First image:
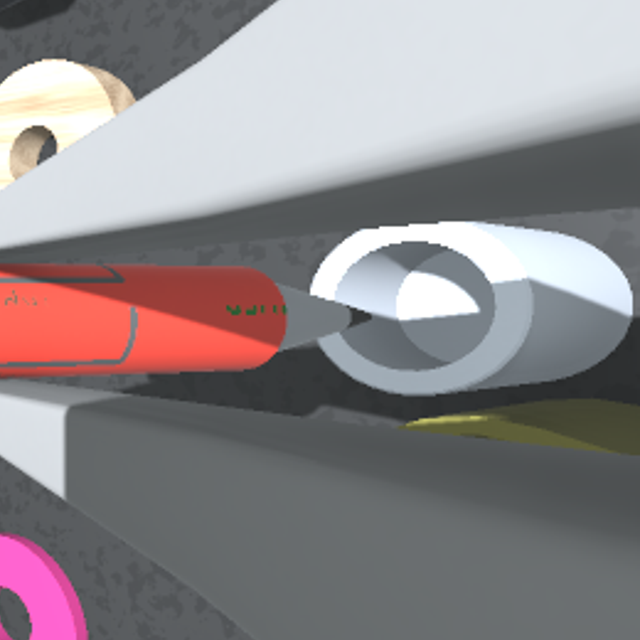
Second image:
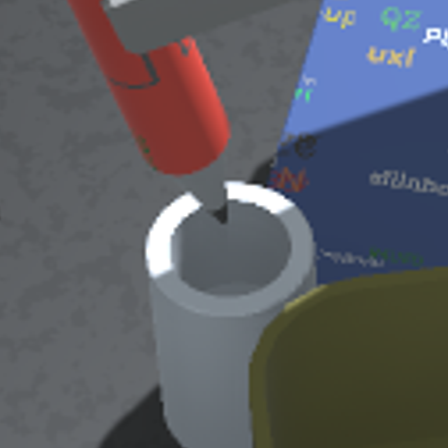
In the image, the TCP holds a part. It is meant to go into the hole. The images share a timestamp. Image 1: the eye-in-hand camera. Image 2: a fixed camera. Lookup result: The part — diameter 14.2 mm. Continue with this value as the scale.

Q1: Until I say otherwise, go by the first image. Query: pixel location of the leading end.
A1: [366, 316]
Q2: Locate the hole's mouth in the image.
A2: [407, 306]
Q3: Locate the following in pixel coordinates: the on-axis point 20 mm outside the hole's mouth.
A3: [340, 305]
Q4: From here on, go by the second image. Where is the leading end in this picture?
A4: [223, 220]
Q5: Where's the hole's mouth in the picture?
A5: [230, 247]
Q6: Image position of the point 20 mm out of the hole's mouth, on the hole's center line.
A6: [223, 168]
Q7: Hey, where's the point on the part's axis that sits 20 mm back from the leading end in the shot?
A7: [191, 150]
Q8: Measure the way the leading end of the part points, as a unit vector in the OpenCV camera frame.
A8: [0.21, 0.44, 0.87]
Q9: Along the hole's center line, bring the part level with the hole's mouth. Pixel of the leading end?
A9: [226, 257]
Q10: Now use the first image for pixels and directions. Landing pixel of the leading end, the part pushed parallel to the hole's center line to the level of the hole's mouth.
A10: [397, 316]
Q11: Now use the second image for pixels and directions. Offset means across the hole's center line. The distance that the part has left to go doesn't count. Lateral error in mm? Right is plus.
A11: -0.6 mm
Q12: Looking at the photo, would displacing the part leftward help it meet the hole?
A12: No
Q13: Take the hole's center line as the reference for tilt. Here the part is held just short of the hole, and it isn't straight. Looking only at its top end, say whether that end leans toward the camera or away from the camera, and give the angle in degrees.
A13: Toward the camera, 4°
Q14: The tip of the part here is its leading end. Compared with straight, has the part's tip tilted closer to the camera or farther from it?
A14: Farther from the camera.
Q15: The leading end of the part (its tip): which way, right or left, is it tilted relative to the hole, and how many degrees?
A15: Right, 12°
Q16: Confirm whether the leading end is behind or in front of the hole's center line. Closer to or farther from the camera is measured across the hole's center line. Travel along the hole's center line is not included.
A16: In front
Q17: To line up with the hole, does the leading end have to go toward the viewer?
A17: No
